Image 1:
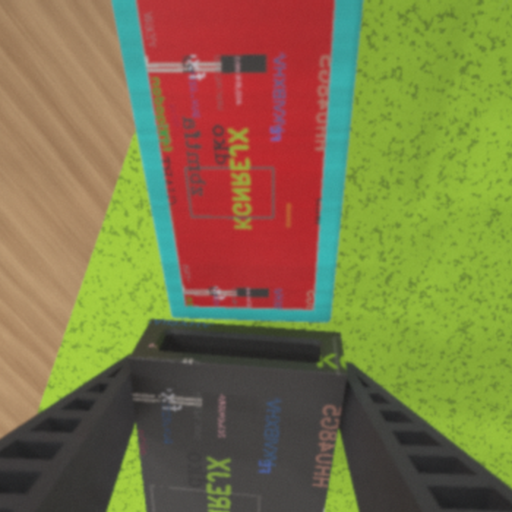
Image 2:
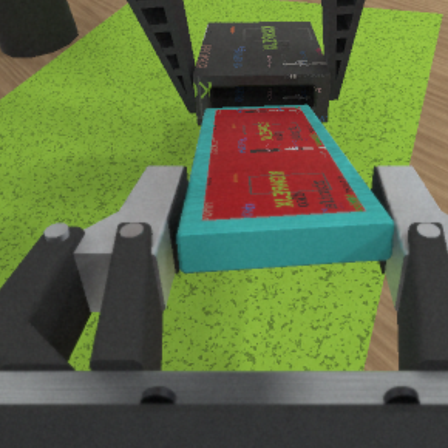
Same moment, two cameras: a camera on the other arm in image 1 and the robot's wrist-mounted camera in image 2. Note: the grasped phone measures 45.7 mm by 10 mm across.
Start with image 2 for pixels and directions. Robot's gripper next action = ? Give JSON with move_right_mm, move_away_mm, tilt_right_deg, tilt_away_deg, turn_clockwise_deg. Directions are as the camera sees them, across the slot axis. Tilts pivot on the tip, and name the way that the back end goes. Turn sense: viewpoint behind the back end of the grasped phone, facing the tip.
{"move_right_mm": 2.4, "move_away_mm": -4.6, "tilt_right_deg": -3, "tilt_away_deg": 12, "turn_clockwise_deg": 0}
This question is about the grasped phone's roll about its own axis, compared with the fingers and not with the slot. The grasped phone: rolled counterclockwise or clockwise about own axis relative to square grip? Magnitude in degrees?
Counterclockwise, 1°
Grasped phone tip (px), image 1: (251, 310)
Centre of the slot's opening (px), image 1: (240, 344)
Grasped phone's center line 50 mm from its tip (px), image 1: (243, 133)
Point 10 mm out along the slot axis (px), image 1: (241, 314)
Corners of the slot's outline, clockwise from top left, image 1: (166, 329), (320, 341), (321, 361), (157, 348)
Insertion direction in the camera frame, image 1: [-0.03, 0.85, 0.52]
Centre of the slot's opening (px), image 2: (262, 99)
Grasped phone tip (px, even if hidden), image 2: (257, 117)
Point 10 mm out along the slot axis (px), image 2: (263, 108)
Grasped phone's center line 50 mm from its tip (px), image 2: (265, 151)
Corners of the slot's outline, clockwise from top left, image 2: (209, 88), (315, 86), (314, 109), (211, 111)
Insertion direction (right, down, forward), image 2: [-0.05, -0.51, 0.86]
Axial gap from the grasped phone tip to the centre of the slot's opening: 9.0 mm
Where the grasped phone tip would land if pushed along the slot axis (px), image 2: (257, 108)
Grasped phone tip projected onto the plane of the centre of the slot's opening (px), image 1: (250, 337)
